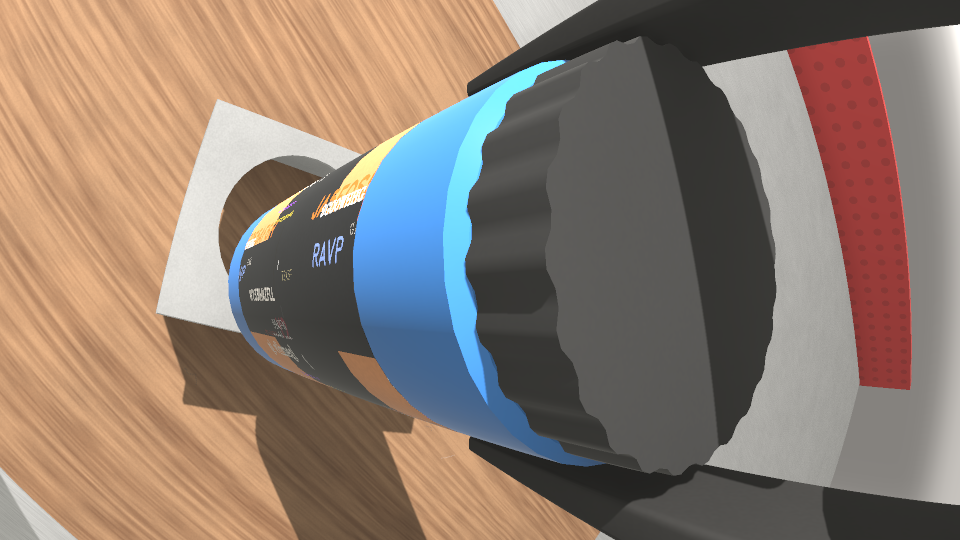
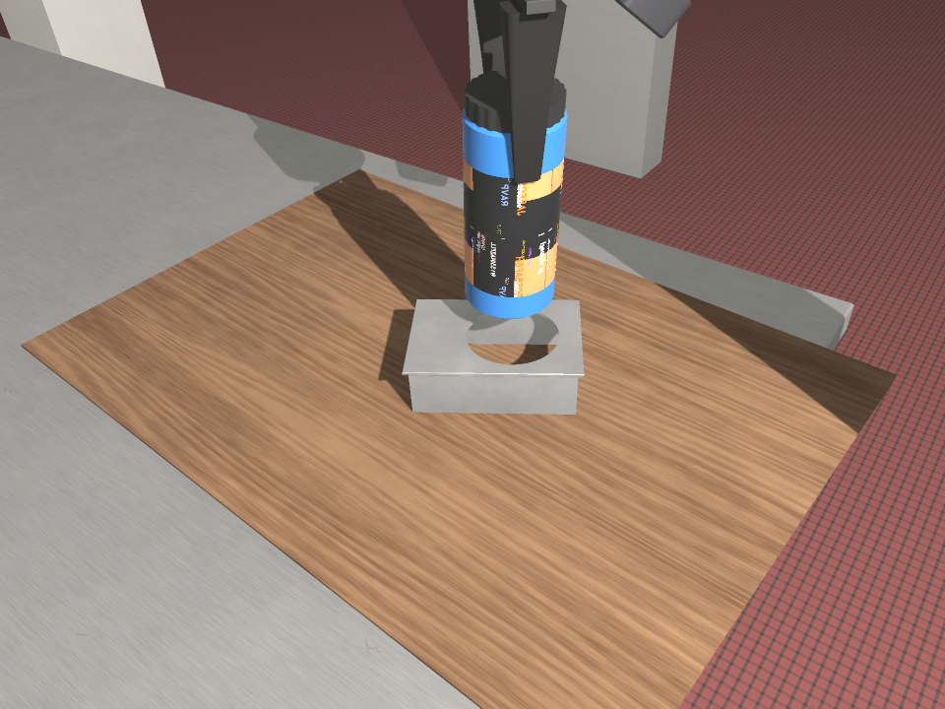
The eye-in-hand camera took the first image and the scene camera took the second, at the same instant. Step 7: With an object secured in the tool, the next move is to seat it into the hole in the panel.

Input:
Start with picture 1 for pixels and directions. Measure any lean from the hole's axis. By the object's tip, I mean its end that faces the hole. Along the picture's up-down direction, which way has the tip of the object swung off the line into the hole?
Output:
Downward

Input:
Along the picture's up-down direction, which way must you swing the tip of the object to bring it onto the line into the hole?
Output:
Upward

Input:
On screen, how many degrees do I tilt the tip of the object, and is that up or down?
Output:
3°, up

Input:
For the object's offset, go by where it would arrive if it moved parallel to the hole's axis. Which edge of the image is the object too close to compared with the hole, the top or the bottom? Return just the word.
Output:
bottom

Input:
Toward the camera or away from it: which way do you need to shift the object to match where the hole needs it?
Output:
Away

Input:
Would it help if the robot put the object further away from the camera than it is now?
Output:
Yes

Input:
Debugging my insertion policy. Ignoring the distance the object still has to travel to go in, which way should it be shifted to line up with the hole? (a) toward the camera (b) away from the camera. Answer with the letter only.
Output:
b
